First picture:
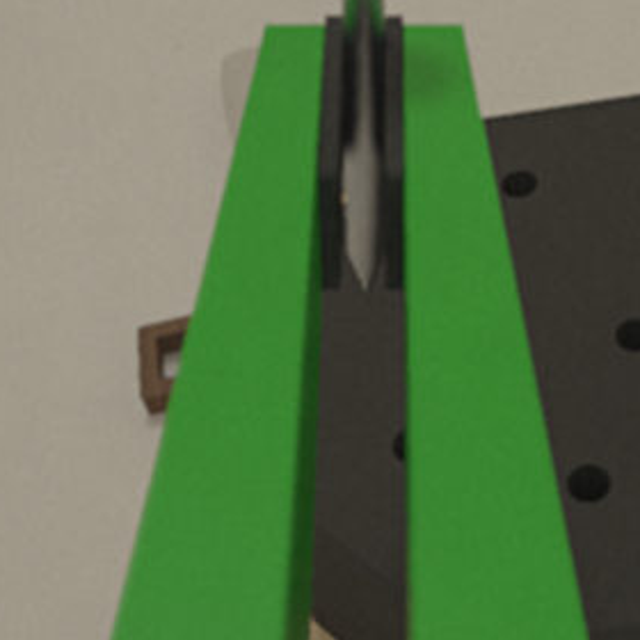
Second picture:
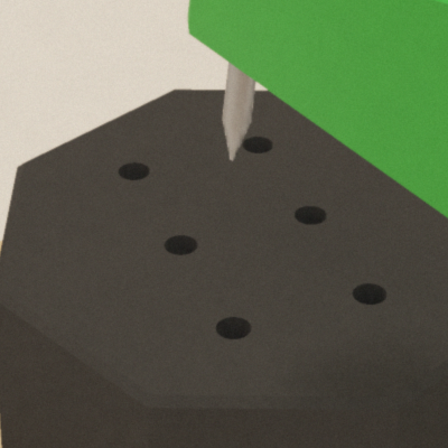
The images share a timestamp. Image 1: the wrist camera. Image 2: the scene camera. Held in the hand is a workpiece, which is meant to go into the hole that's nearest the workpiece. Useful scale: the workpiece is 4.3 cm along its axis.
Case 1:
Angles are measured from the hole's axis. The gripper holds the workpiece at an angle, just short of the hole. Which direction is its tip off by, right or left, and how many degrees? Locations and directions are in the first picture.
Left, 11 degrees
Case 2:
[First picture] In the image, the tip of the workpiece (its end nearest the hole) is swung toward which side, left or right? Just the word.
left
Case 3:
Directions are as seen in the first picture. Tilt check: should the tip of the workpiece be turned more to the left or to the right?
right
